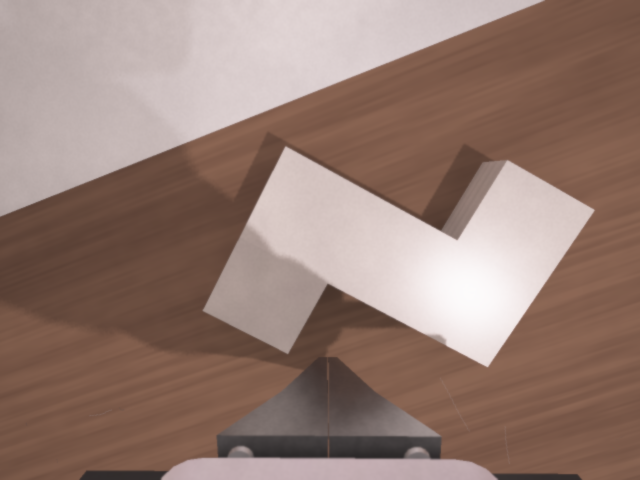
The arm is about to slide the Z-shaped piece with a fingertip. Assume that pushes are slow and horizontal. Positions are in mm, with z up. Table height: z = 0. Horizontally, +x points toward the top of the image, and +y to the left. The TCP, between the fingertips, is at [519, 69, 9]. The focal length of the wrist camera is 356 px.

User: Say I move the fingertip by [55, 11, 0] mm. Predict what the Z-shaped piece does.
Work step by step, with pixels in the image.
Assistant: The push goes from [328, 374] to [294, 208].
In the image, it goes mostly up.
The center of mass is at [387, 256].
The push's line passes left of the center of mass.
Pushing up, left of the center of mass, turns it clockwise.
Answer: It slides, and turns clockwise by about 40° (seen from above).
